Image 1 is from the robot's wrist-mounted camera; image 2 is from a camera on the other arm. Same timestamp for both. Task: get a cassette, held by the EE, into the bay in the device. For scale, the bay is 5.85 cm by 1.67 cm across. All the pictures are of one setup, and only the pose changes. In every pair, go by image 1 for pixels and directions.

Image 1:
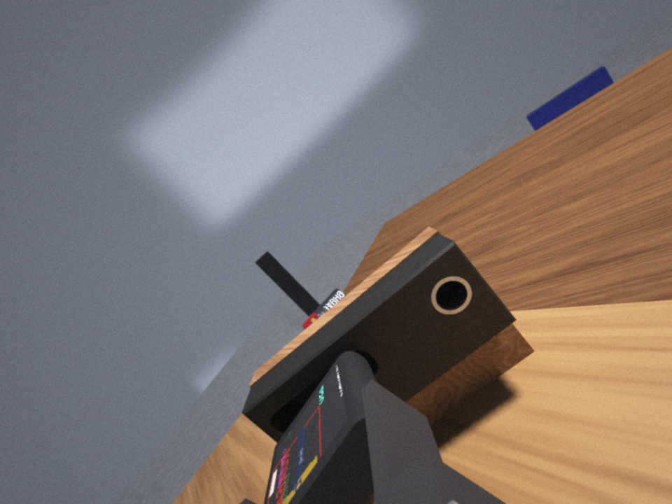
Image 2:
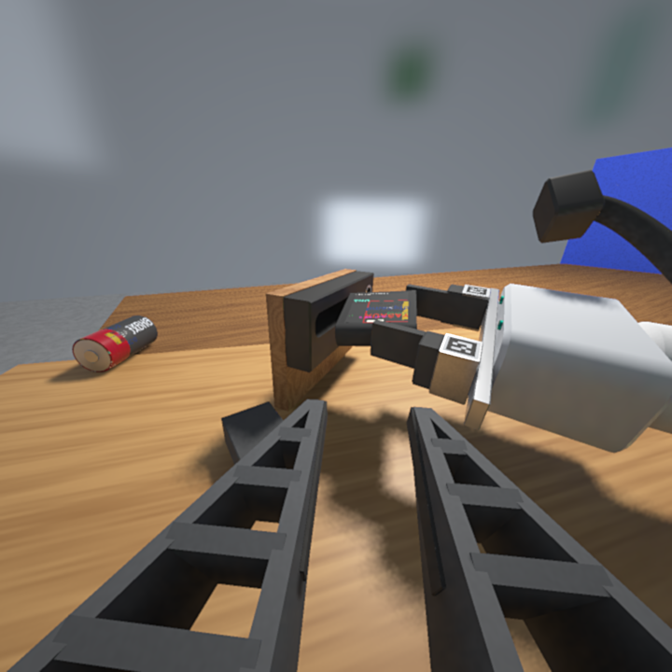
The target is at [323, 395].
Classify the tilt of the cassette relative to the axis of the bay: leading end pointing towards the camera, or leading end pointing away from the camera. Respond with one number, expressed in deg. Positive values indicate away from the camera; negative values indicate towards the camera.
+12
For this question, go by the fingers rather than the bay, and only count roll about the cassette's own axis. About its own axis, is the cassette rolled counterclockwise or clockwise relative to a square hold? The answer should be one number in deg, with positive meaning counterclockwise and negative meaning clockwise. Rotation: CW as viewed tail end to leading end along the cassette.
+4
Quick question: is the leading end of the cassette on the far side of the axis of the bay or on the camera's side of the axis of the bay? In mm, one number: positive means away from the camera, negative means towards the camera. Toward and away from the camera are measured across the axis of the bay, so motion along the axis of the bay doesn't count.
+0.5
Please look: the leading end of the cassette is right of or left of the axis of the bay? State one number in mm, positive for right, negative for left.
-0.4
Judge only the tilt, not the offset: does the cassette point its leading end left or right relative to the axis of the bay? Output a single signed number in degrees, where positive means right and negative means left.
-2
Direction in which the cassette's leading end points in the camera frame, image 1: [-0.07, -0.02, 1.00]

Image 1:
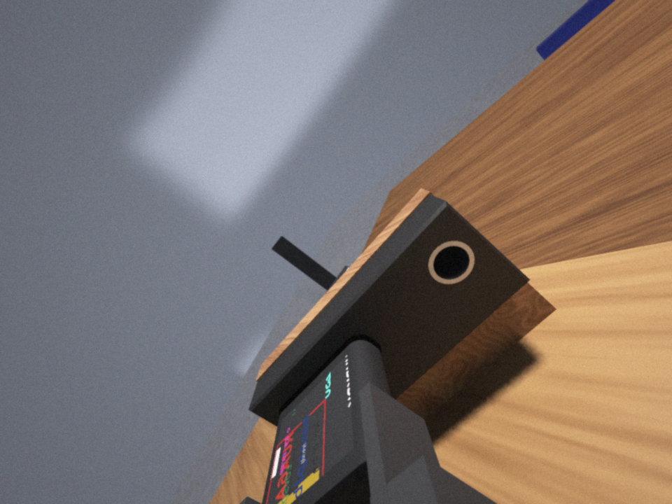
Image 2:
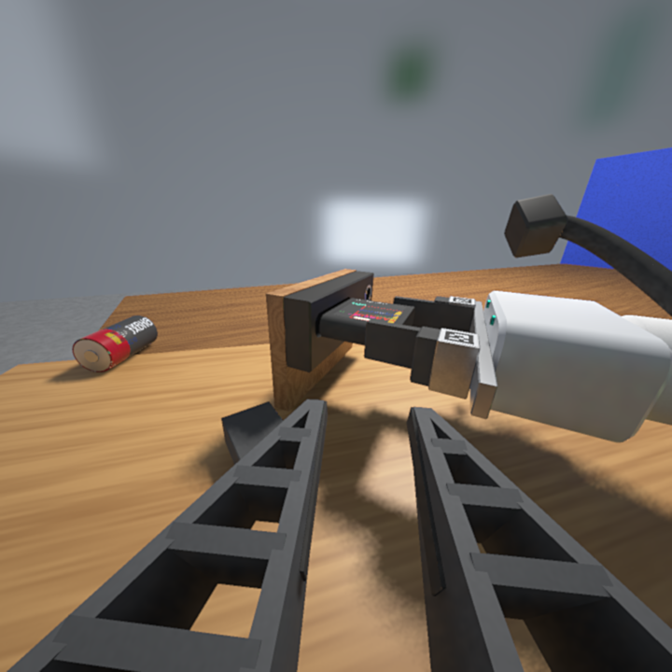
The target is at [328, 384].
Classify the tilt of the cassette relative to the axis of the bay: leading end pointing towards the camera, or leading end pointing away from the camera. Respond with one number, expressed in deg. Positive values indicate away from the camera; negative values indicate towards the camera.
0
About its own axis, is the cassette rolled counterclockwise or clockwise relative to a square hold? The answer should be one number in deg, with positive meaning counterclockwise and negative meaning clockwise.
0
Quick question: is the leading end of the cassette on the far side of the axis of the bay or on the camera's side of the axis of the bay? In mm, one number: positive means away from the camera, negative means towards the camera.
0.0
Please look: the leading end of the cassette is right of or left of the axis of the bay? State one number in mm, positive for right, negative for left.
0.0
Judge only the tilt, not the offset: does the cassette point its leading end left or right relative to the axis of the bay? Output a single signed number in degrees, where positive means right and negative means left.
0
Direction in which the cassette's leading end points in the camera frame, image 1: [-0.01, -0.32, 0.95]

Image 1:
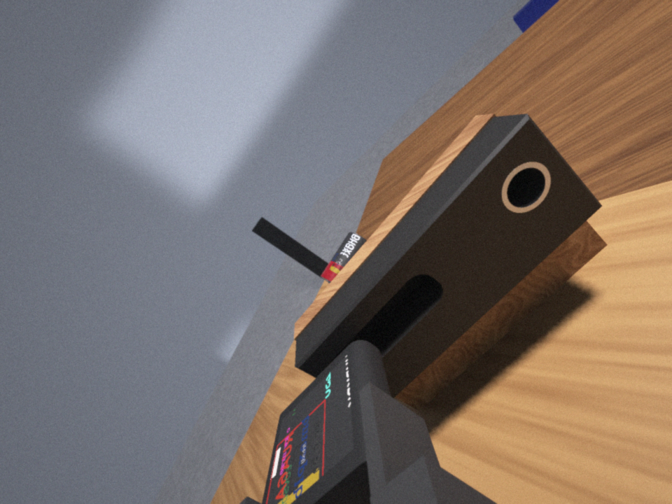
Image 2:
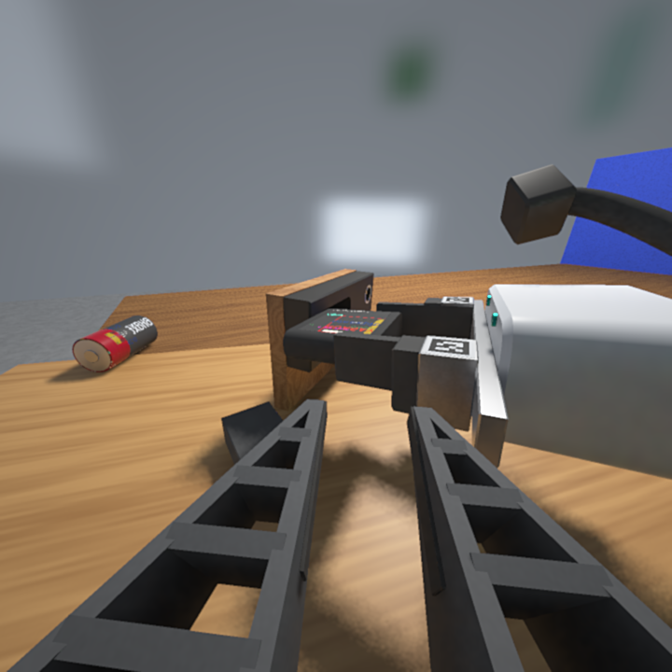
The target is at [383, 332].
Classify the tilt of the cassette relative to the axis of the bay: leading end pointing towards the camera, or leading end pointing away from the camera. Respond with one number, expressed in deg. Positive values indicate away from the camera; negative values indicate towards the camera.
+4
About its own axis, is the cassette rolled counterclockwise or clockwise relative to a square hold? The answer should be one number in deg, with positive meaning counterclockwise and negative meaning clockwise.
0
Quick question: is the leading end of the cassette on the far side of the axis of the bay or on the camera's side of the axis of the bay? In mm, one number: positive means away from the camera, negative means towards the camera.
+22.0
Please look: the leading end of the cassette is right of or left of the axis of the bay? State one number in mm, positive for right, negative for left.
-27.0
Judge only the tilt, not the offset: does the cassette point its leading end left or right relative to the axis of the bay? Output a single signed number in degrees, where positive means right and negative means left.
+4
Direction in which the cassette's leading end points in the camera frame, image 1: [-0.01, -0.32, 0.95]

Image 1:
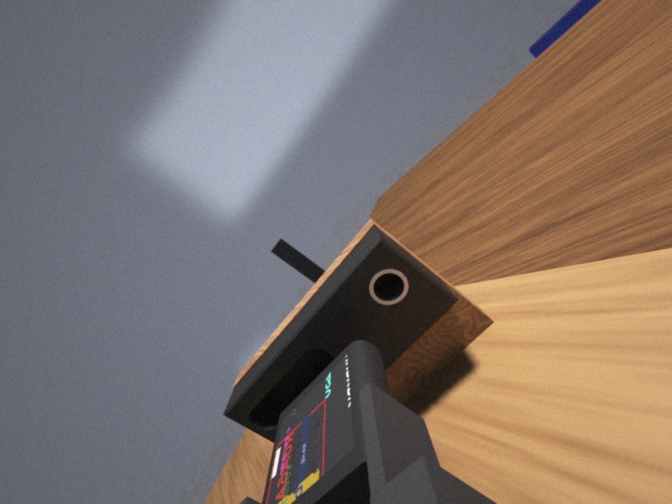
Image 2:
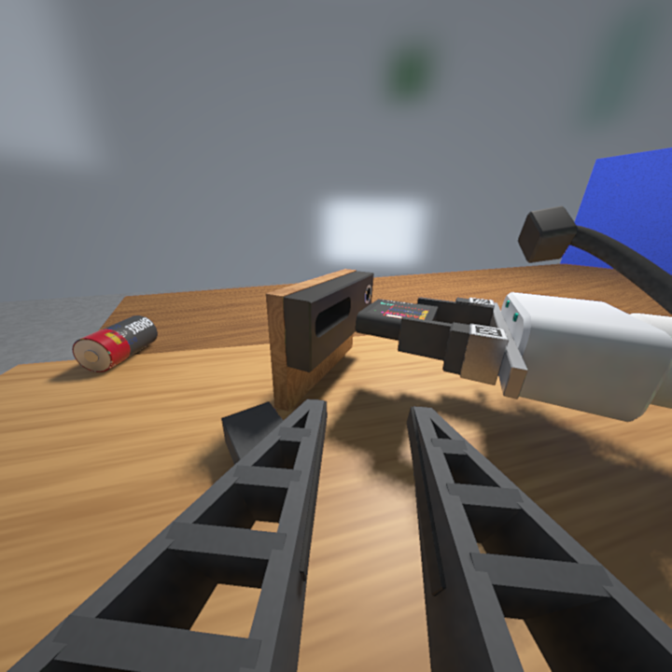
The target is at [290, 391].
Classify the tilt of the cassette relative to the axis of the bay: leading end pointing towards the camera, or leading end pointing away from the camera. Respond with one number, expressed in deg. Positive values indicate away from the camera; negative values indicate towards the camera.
0
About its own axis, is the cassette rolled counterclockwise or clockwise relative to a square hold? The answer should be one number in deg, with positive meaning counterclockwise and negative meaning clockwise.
0
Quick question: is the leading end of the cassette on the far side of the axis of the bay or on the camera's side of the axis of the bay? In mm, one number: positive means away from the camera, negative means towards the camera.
-19.3
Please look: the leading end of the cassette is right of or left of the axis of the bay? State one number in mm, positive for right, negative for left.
+16.8
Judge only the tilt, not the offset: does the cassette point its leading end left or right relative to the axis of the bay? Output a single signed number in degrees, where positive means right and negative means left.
0
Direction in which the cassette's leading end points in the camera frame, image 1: [-0.01, -0.32, 0.95]

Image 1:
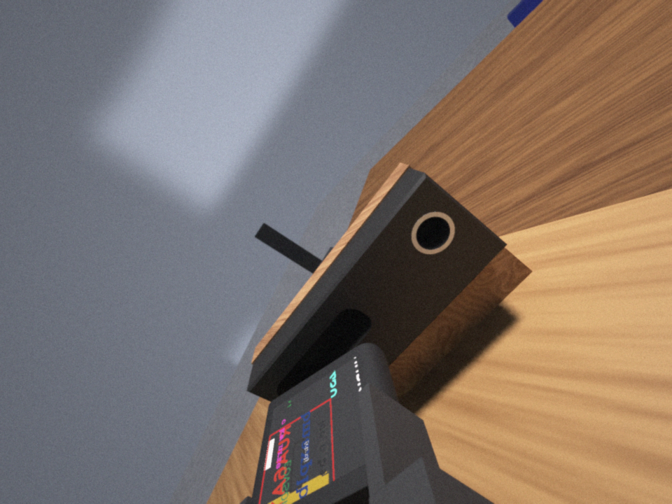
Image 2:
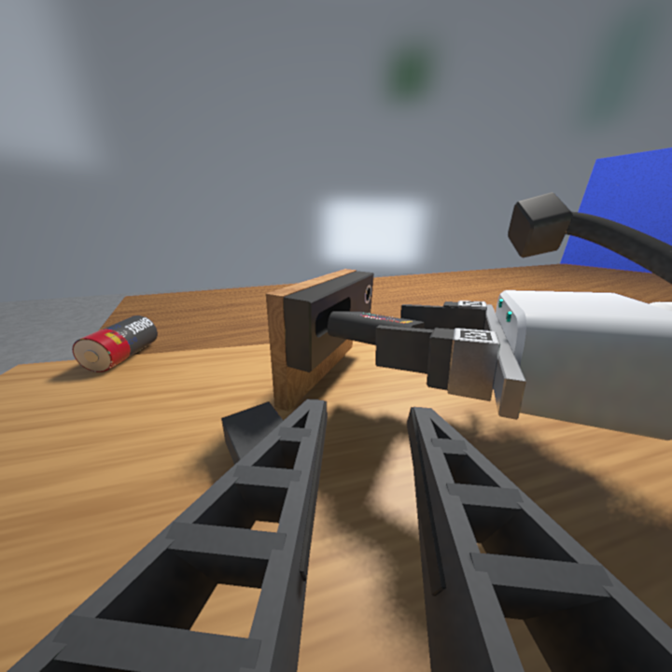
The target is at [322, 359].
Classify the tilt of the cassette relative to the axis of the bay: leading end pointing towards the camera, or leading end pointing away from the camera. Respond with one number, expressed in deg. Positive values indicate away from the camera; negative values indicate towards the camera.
-1
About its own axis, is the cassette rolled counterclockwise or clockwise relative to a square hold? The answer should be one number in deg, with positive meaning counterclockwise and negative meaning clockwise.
-12
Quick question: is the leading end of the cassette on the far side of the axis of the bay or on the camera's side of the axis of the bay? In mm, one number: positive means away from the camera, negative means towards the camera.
+4.0
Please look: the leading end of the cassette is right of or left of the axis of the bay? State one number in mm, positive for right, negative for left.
+0.6
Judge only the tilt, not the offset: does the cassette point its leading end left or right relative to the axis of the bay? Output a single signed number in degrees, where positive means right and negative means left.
+2
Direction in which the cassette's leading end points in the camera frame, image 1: [-0.05, -0.39, 0.92]

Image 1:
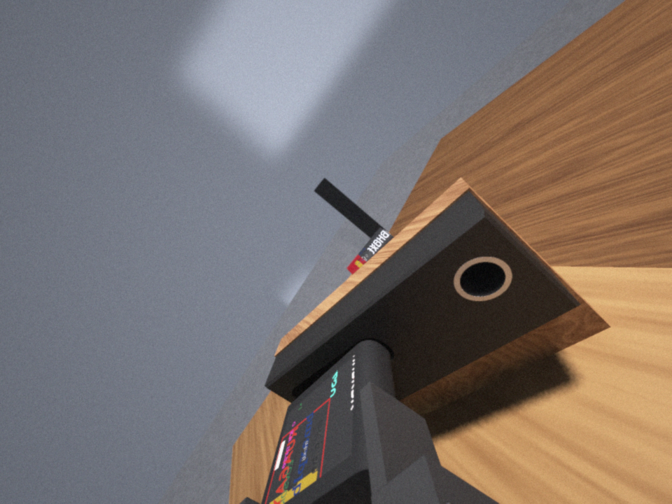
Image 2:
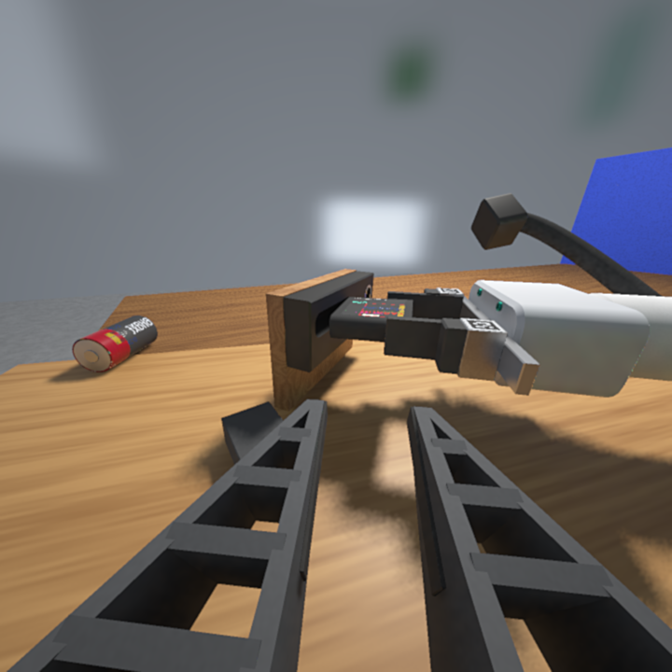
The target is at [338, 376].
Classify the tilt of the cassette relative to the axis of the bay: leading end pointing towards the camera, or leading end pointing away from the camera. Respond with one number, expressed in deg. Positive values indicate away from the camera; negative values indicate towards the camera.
+9
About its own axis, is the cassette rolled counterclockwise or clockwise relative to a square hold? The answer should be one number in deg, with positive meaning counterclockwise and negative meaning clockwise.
0
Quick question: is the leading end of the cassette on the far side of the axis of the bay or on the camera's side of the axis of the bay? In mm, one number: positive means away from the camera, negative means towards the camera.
-0.1
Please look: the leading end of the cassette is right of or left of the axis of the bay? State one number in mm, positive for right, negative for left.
-0.6
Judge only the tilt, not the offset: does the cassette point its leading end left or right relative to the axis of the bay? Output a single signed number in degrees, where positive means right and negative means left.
-3
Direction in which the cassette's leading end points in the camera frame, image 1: [0.08, -0.36, 0.93]
